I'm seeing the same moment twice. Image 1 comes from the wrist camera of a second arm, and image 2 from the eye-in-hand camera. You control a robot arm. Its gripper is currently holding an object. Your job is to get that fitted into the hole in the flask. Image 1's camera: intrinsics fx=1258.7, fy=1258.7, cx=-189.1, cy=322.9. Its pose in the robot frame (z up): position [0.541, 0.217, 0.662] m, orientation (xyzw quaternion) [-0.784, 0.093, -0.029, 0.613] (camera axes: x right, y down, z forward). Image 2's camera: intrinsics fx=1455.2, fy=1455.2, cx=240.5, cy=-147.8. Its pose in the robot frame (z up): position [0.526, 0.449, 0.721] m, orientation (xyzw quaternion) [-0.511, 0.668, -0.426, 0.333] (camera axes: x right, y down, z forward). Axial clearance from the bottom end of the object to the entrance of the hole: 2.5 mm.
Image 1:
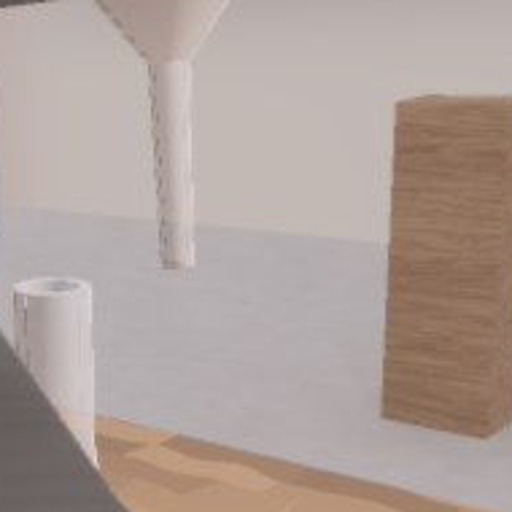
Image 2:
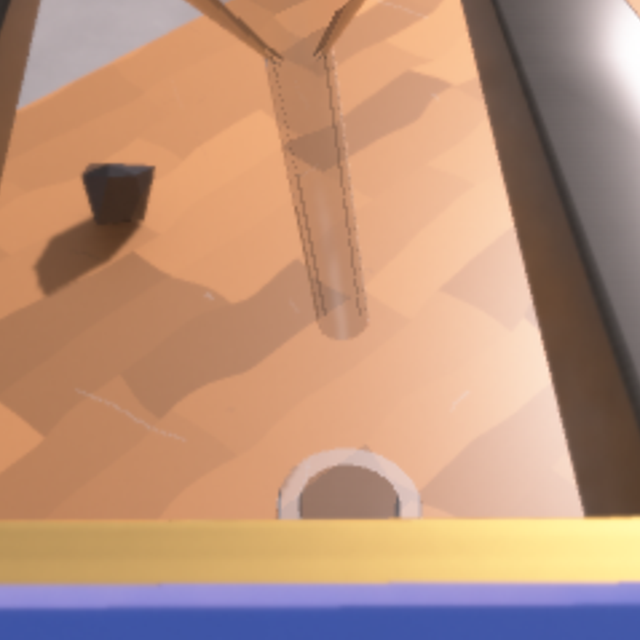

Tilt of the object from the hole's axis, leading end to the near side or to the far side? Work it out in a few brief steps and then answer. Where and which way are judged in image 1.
If it were straight, the object would be seen about 78° from end-on
It's seen about 86° from end-on
Its top leans 86 - 78 = 8° to the far side, so its leading end points to the near side
Answer: near side
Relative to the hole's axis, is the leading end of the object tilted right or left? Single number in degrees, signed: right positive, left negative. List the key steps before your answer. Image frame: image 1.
Leading end at (177,266)
30 mm back along its center line: (169,86)
If it were straight, that would be at (178,85)
The difference has a component of 7.7 px left
At about 6.36 px/mm, that's 7.7 / 6.36 = 1.2 mm
Its top leans asin(1.2 / 30) = 2° that way, so its leading end points right
Answer: 2
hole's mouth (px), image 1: (52,286)
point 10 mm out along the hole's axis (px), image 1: (51,228)
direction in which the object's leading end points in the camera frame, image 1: [0.07, 0.99, 0.10]
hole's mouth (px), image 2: (349,505)
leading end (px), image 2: (343,321)
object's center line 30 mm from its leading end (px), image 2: (303,79)
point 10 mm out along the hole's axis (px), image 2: (351,422)
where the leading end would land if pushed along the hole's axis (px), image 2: (342,339)
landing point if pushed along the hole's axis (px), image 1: (177,281)
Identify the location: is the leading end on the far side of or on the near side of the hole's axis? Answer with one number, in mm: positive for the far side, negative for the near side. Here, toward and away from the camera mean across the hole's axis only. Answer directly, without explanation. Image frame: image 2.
20.7
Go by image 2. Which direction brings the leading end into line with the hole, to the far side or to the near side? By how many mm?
near side, 20.7 mm
